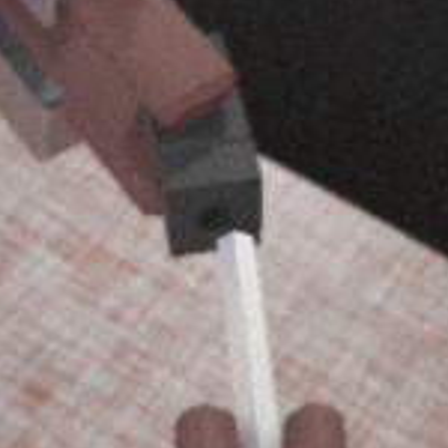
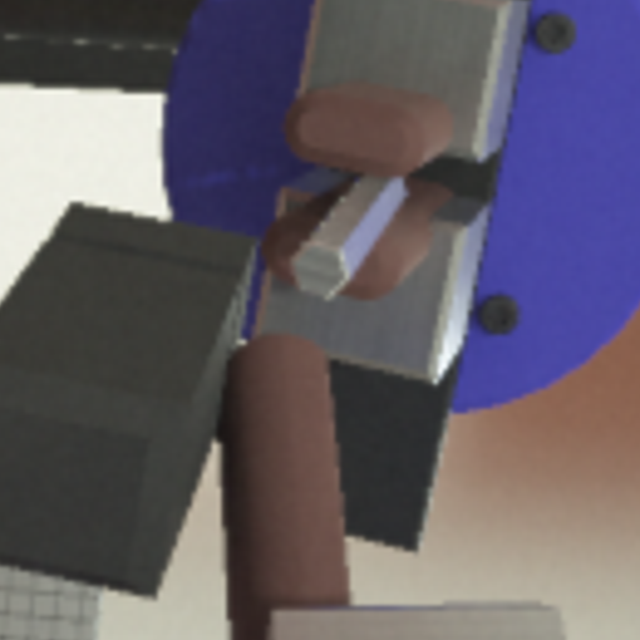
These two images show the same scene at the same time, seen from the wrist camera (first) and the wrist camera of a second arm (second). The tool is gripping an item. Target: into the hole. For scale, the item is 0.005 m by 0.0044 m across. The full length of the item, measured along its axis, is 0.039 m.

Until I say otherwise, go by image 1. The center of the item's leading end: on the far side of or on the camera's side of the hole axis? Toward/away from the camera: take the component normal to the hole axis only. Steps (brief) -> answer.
Image 1: leading end at (234, 244), hole at (215, 218)
Image 2: leading end at (319, 270), hole at (151, 302)
Let g be the gap along the axis, d the offset away from image 1's camera, and s the offset to the right in image 1
s ≈ 1.6 mm
In image 1 it looks 3.7 mm out along the axis: 0.74 g + 0.67 d = 3.7
In image 2 it looks 10.8 mm across the axis (right is positive): -0.99 d - 0.13 s = 10.8
Solving: g = 15.1 mm, d = -11.1 mm
Answer: camera's side
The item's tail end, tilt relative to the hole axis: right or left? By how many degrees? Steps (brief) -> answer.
Leading end at (234, 244)
30 mm back along its center line: (258, 435)
If it were straight, that would be at (285, 445)
The difference has a component of 24.0 px left
At about 9.14 px/mm, that's 24.0 / 9.14 = 2.6 mm
Its tail end leans asin(2.6 / 30) = 5° that way, so its leading end points right
Answer: 5° left
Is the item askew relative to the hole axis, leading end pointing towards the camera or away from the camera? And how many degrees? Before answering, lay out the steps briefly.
If it were straight, the item would be seen about 49° from end-on
It's seen about 44° from end-on
Its tail end leans 49 - 44 = 5° towards the camera, so its leading end points away from the camera
Answer: 5° away
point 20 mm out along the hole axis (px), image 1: (243, 331)
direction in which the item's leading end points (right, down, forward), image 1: [-0.05, -0.76, 0.65]
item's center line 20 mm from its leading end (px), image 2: (354, 223)
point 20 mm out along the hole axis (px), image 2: (193, 221)
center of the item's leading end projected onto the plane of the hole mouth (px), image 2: (299, 335)
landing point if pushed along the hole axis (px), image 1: (213, 161)
